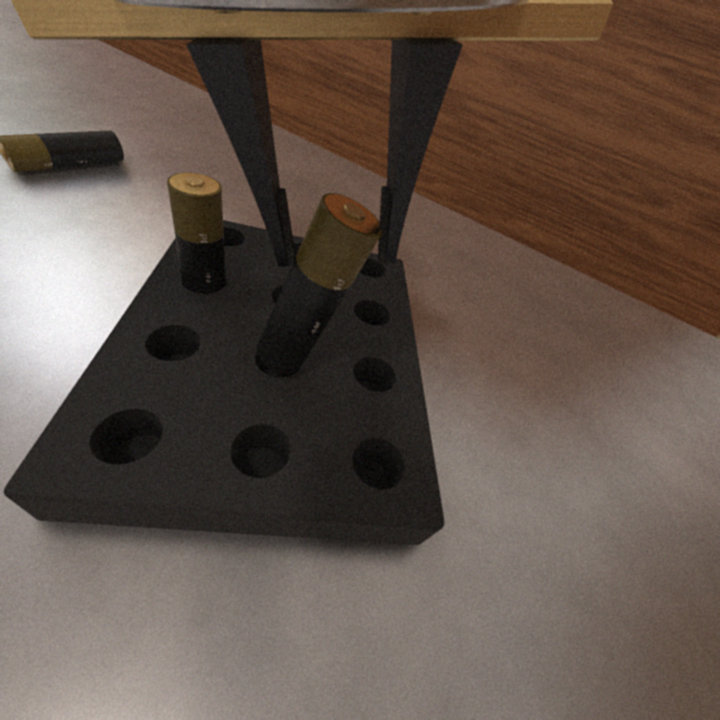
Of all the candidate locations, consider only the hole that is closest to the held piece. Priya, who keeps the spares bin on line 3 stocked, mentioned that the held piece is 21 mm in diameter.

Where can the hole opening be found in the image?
(279, 358)
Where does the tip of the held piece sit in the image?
(280, 354)
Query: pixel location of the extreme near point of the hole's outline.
(277, 377)
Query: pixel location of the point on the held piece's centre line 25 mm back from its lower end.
(301, 314)
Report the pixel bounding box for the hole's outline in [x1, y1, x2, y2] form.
[255, 341, 303, 377]
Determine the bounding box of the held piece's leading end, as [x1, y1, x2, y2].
[256, 335, 303, 373]
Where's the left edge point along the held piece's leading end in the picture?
(256, 347)
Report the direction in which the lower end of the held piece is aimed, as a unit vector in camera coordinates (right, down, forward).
[-0.47, 0.60, 0.65]
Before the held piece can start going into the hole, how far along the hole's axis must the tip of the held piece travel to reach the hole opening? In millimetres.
8 mm
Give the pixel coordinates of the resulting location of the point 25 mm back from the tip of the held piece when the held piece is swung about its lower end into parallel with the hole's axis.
(285, 310)
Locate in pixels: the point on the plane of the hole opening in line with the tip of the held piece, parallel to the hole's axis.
(279, 366)
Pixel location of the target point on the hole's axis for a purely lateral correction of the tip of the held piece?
(280, 346)
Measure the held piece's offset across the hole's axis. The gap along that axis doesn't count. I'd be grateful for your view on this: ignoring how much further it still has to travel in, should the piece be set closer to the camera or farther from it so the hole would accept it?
farther
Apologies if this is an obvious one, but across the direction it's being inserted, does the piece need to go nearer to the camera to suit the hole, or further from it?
further
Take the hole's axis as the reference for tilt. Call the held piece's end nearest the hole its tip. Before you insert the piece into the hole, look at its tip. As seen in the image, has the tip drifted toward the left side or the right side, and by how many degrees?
The left side, 14 degrees
